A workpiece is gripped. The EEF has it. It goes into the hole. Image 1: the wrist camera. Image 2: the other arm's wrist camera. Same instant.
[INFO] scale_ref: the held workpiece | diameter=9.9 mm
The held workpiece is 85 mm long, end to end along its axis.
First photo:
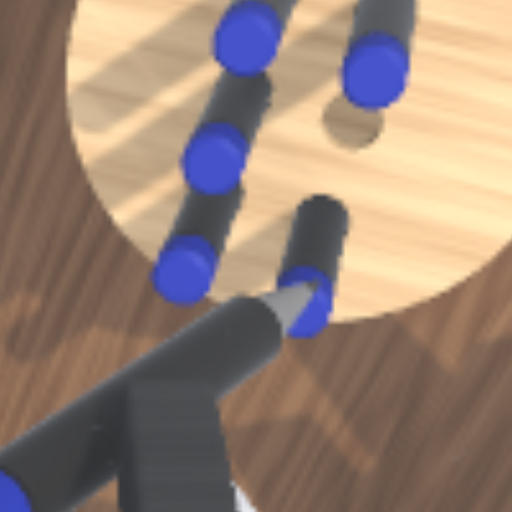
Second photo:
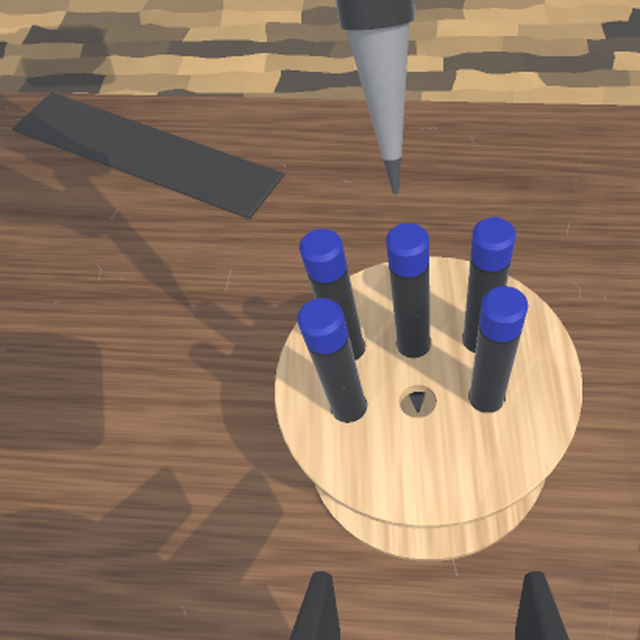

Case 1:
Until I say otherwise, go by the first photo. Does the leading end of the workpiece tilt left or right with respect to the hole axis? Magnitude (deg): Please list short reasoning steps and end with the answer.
Leading end at (317, 282)
50 mm back along its center line: (132, 412)
If it were straight, that would be at (280, 456)
The difference has a component of 155.1 px left
At about 8.83 px/mm, that's 155.1 / 8.83 = 17.6 mm
Its back end leans asin(17.6 / 50) = 21° that way, so its leading end points right
So: 21° right

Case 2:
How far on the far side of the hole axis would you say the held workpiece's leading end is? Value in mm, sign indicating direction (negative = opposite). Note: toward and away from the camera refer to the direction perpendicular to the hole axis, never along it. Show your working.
The first photo: leading end at (317, 282), hole at (351, 121)
The second photo: leading end at (395, 193), hole at (417, 401)
Let g be the gap along the axis, d the offset away from the first photo's camera, and s the offset to the right in the first photo
s ≈ 0.1 mm
In the first photo it looks 22.4 mm out along the axis: 0.3 g + 0.95 d = 22.4
In the second photo it looks 33.2 mm out along the axis: 0.48 g - 0.09 d - 0.87 s = 33.2
Solving: g = 69.6 mm, d = 1.6 mm
So: 1.6
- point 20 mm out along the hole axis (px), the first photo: (344, 157)
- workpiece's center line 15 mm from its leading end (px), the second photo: (383, 78)
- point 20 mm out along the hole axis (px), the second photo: (415, 362)
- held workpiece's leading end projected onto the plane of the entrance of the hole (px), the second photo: (412, 402)
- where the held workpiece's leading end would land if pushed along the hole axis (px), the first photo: (350, 129)

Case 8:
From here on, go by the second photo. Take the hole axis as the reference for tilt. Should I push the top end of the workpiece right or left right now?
Right

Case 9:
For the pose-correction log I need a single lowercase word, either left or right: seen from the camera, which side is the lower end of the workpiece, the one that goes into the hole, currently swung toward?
right
